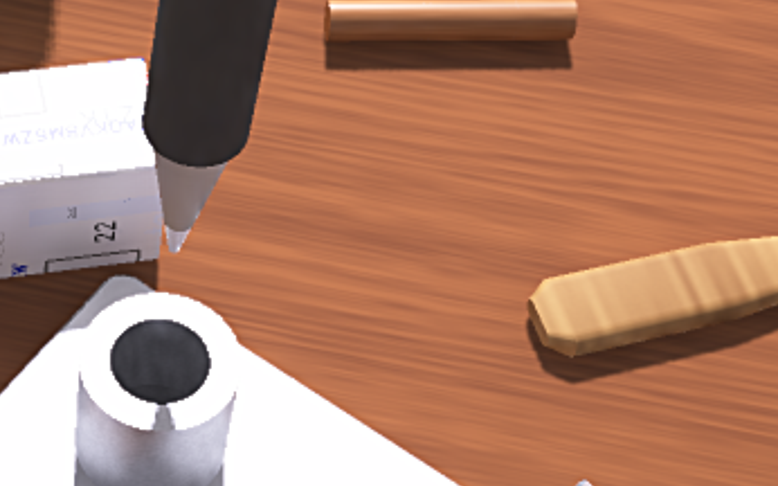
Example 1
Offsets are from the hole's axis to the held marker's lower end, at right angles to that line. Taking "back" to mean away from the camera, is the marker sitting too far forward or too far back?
too far back

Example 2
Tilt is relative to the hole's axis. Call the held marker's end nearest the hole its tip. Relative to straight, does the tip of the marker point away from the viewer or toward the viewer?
toward

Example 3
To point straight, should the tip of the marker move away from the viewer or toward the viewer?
away

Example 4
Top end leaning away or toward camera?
away

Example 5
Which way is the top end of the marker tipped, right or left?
It's tipped right.
